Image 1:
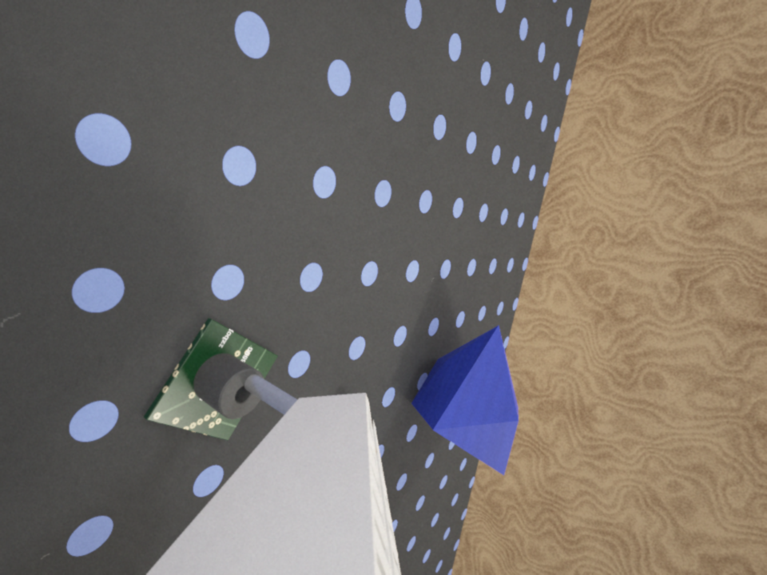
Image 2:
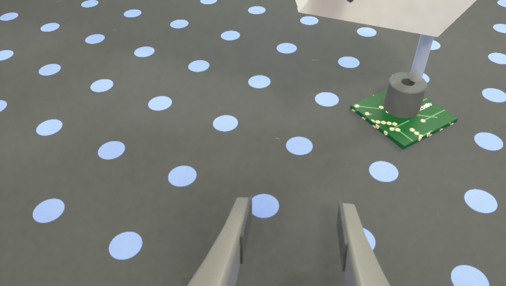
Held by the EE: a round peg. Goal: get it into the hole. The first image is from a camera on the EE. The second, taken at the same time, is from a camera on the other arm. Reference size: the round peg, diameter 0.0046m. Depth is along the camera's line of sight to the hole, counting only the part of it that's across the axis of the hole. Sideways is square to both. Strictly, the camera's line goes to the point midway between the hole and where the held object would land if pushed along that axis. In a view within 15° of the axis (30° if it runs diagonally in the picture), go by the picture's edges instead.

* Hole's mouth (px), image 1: (243, 394)
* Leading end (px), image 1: (251, 382)
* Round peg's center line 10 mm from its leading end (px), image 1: (275, 397)
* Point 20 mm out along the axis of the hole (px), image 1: (293, 427)
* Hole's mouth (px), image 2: (408, 81)
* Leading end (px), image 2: (415, 78)
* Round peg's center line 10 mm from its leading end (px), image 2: (421, 56)
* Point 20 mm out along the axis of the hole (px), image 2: (420, 34)
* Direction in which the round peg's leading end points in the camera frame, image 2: [0.02, 0.73, 0.68]
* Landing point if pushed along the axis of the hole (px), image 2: (415, 78)
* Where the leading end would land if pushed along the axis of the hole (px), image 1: (251, 382)

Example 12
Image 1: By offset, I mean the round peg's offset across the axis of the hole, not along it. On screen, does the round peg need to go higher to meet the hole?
No

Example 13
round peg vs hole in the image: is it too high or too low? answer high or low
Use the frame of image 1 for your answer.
high
